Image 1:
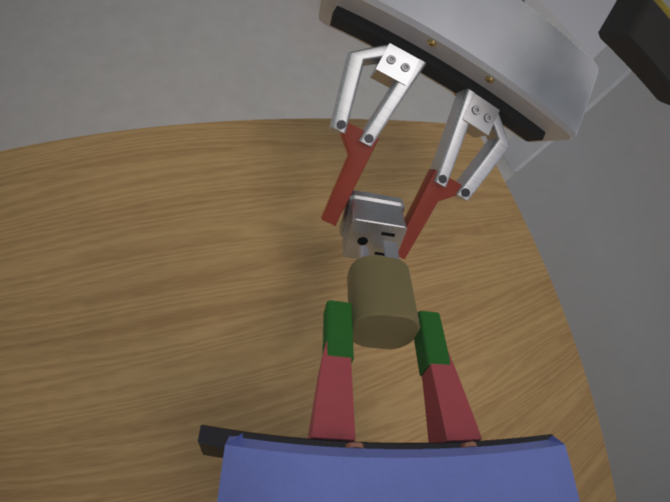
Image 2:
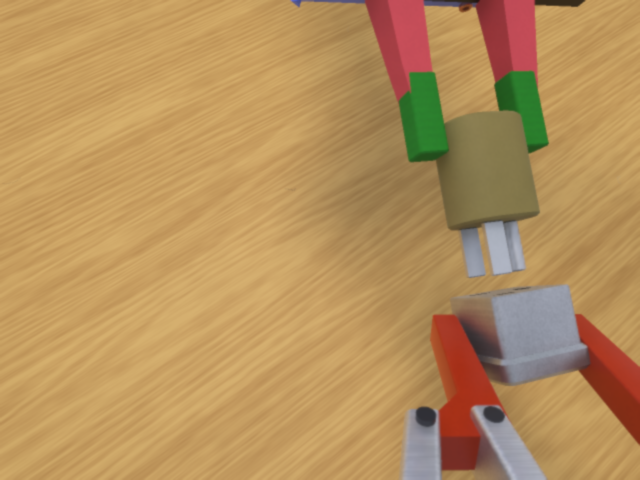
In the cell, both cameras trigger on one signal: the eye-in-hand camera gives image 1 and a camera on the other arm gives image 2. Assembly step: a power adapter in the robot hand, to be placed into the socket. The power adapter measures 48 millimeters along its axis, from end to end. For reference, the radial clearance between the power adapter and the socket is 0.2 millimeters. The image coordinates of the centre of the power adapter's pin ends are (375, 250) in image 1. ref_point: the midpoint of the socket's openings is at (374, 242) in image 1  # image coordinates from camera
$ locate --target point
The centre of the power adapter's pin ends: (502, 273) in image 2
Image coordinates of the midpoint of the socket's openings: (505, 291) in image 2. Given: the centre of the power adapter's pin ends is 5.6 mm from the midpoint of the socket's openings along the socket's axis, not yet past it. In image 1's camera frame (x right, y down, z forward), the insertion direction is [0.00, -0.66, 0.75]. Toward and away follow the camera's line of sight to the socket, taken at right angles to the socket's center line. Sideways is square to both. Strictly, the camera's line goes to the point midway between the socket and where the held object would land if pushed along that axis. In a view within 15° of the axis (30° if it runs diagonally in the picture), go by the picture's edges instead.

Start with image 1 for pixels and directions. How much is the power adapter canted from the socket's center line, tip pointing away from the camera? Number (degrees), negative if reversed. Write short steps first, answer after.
Tip at (375, 250)
30 mm back along its center line: (380, 298)
If it were straight, that would be at (380, 298)
The difference has a component of 0.0 px further from the camera
At about 1.59 px/mm, that's 0.0 / 1.59 = 0.0 mm
Its rear end leans asin(0.0 / 30) = 0° that way
Answer: 0

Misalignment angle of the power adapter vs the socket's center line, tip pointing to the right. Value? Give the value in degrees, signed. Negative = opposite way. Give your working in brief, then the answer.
Tip at (375, 250)
30 mm back along its center line: (380, 298)
If it were straight, that would be at (380, 298)
The difference has a component of 0.0 px to the right
At about 2.41 px/mm, that's 0.0 / 2.41 = 0.0 mm
Its rear end leans asin(0.0 / 30) = 0° that way
Answer: 0
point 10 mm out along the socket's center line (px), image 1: (376, 256)
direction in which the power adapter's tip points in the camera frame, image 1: [0.00, -0.66, 0.75]
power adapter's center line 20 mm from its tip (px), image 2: (490, 210)
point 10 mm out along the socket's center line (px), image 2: (499, 259)
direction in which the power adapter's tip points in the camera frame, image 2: [0.15, 0.98, -0.10]
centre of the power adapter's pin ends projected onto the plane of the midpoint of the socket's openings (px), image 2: (505, 291)
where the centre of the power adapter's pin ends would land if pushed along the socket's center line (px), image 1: (374, 242)
